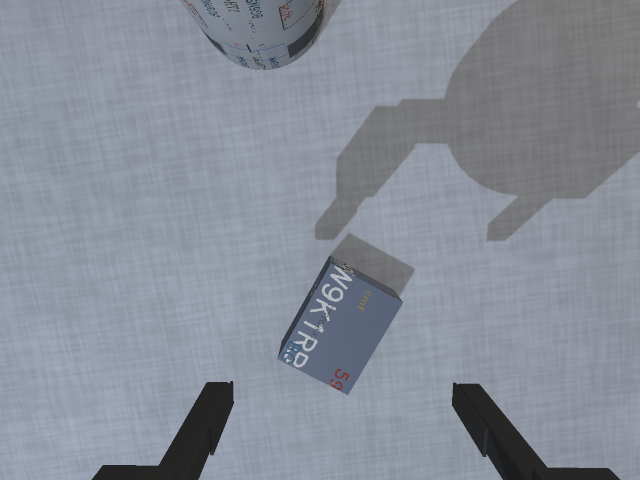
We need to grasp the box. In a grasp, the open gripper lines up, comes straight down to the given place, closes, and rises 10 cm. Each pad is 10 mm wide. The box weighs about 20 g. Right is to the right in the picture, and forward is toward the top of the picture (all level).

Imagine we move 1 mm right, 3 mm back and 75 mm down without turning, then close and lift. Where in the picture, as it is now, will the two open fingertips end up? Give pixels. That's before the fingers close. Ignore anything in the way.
[264, 328] and [409, 329]

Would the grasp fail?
No
